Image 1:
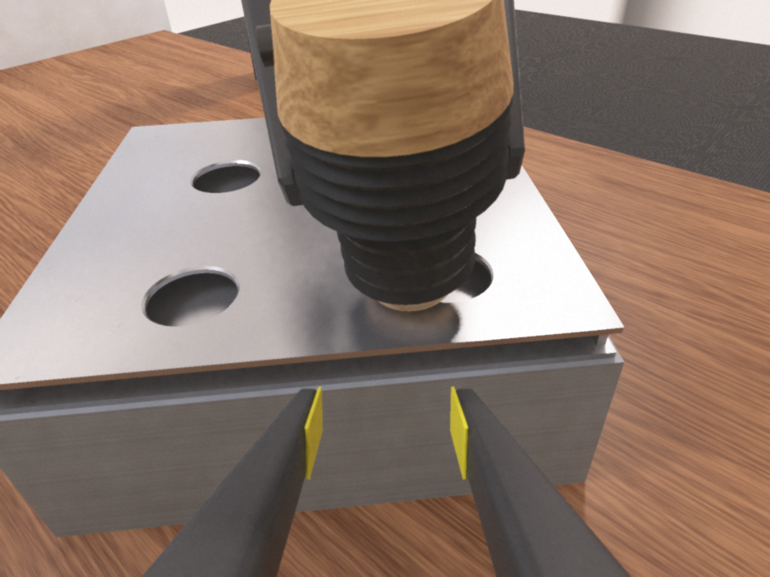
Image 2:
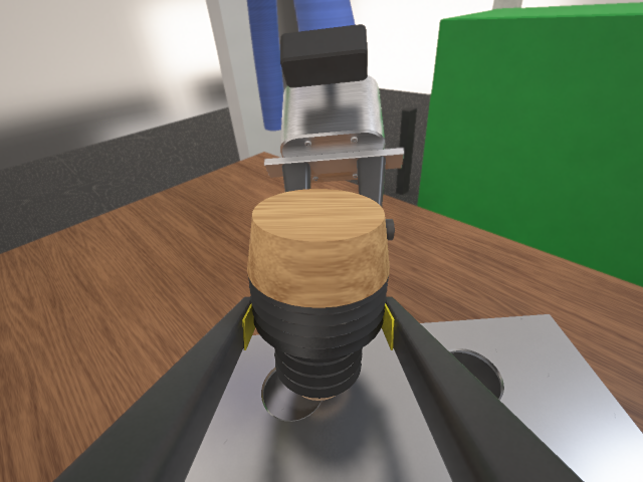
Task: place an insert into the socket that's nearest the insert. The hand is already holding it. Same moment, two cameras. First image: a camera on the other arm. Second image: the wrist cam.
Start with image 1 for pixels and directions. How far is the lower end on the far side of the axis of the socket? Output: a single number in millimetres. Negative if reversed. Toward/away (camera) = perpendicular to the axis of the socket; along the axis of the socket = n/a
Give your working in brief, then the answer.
Image 1: lower end at x=411, y=278, socket at x=446, y=272
Image 2: lower end at x=318, y=375, socket at x=293, y=388
Let g be the gap along the axis, d the offset away from image 1's camera, and s the offset to the right in image 1
s ≈ -12.0 mm
In image 1 it looks -2.4 mm out along the axis: 0.8 g + 0.6 d + 0.02 s = -2.4
In image 2 it looks 2.7 mm out along the axis: 0.51 g - 0.8 d + 0.32 s = 2.7
Solving: g = 2.3 mm, d = -6.7 mm
So: -6.7

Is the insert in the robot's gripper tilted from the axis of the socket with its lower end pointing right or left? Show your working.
Lower end at x=411, y=278
50 mm back along its center line: x=399, y=150
If it were straight, that would be at x=409, y=136
The difference has a component of 9.2 px left
At about 3.65 px/mm, that's 9.2 / 3.65 = 2.5 mm
Its top leans asin(2.5 / 50) = 3° that way, so its lower end points right
So: Right

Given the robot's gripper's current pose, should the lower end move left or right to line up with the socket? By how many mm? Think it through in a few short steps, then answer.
Lower end at x=411, y=278, socket at x=446, y=272
Gap along the axis ≈ 2.4 mm
Pushed straight in, it lands at x=411, y=284
Its miss has a component of 35.4 px left
Scale that way ≈ 2.94 px/mm
Offset = 35.4 / 2.94 = 12.0 mm
So: Right, 12.0 mm

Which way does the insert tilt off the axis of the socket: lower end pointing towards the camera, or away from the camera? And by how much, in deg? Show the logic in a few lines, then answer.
Lower end at x=411, y=278
50 mm back along its center line: x=399, y=150
If it were straight, that would be at x=409, y=136
The difference has a component of 11.4 px towards the camera
At about 1.54 px/mm, that's 11.4 / 1.54 = 7.4 mm
Its top leans asin(7.4 / 50) = 9° that way, so its lower end points away from the camera
So: Away, 9°
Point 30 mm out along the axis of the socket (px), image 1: x=449, y=195
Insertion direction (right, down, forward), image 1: [0.04, 0.78, 0.62]
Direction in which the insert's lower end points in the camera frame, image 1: [0.10, 0.68, 0.73]
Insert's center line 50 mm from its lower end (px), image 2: x=318, y=295
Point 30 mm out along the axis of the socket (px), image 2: x=285, y=351
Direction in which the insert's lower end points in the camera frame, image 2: [0.00, 0.89, 0.46]
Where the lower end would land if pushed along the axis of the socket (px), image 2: x=318, y=377

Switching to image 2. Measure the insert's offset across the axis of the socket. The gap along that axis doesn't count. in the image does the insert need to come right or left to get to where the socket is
left
